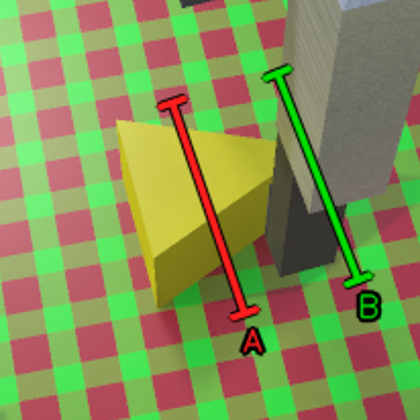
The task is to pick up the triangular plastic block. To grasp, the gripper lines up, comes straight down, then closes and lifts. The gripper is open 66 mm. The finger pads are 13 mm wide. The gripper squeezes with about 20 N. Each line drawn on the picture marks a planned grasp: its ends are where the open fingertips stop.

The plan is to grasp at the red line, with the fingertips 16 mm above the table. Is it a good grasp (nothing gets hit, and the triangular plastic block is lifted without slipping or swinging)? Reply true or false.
true
